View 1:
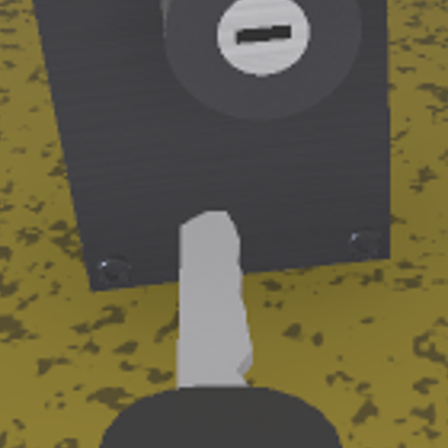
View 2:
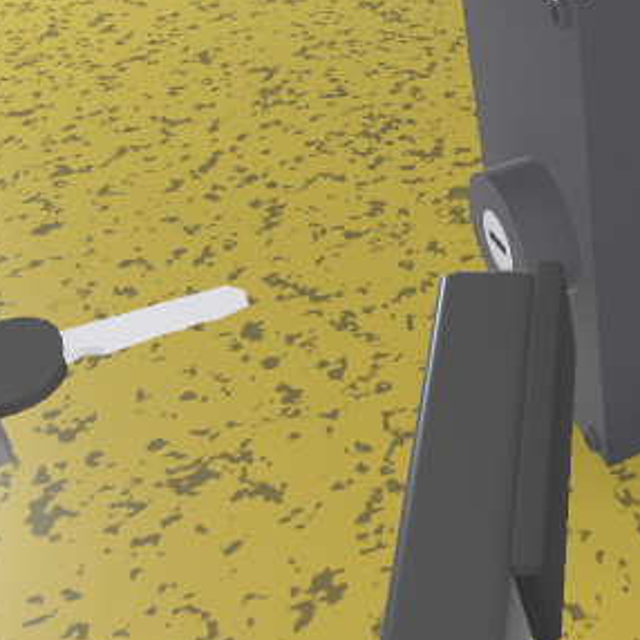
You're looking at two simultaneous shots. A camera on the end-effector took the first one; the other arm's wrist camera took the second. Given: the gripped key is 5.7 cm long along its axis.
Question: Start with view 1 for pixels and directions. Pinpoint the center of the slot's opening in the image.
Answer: (263, 34)
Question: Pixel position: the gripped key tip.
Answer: (216, 219)
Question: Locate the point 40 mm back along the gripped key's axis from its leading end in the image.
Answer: (220, 443)
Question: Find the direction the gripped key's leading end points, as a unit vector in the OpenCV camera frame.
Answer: [-0.01, -0.70, 0.72]
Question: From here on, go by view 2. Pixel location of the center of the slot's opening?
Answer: (497, 242)
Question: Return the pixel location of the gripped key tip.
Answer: (246, 297)
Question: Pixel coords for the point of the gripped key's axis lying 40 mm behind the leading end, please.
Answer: (24, 360)
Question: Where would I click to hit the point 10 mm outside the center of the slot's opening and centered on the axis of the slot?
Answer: (454, 257)
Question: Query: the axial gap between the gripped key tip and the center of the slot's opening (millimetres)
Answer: 50.4 mm
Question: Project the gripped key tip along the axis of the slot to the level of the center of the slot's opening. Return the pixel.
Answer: (478, 221)
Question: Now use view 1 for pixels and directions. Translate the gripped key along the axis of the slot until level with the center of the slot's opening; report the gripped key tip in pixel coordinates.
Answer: (196, 45)
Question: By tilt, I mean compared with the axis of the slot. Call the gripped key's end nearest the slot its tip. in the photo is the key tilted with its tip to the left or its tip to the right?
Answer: right
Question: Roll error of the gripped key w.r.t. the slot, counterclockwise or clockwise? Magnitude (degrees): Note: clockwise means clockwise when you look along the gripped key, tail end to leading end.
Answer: clockwise, 5 degrees
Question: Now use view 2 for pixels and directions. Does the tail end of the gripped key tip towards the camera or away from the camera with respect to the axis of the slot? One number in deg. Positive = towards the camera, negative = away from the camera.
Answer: -2
